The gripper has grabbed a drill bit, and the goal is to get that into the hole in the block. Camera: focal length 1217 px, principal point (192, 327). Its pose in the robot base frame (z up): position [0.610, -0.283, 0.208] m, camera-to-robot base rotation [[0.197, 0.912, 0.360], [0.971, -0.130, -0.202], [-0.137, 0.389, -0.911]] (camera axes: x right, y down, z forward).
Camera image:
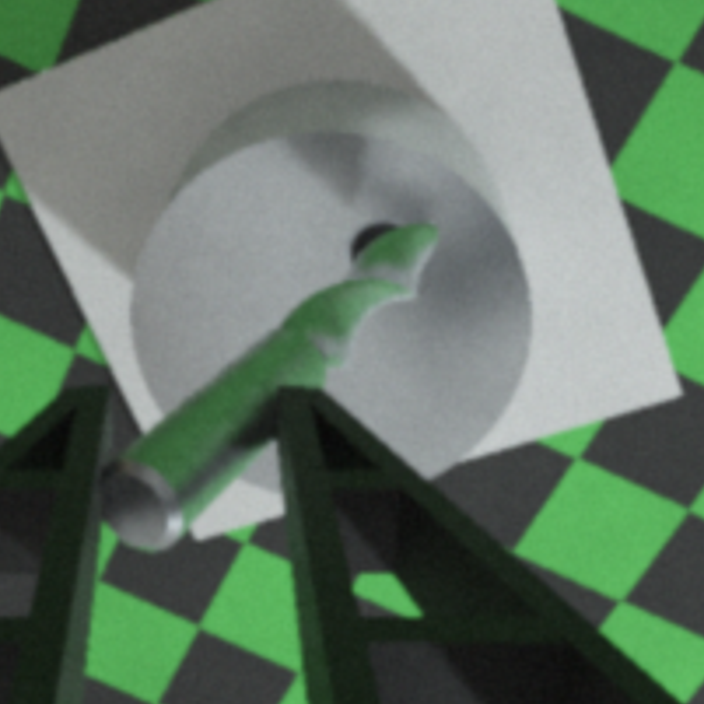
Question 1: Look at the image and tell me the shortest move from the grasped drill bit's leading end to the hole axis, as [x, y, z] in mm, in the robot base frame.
[2.7, -5.1, 0.0]
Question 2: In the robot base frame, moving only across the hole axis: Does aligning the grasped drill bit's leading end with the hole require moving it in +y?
no
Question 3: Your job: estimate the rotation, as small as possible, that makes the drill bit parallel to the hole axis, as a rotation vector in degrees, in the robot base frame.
[-21, 3, 0]
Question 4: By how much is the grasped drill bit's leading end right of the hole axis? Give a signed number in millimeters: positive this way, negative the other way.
4.8
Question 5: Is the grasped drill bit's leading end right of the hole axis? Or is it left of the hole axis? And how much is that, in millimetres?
right, 4.8 mm
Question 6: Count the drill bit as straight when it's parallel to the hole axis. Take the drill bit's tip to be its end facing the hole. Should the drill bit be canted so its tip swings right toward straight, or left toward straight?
Left
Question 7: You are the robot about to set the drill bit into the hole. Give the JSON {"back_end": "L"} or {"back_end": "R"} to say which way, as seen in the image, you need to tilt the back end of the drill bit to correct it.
{"back_end": "R"}
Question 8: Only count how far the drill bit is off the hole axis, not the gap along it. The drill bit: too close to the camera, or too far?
Too close
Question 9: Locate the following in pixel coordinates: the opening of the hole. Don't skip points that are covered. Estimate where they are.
(382, 256)
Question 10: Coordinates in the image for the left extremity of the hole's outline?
(349, 258)
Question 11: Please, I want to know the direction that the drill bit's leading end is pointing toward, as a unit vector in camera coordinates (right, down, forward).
[0.48, -0.36, 0.80]
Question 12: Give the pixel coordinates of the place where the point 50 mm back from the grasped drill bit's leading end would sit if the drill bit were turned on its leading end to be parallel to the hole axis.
(432, 410)
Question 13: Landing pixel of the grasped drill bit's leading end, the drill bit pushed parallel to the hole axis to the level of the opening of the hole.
(415, 233)
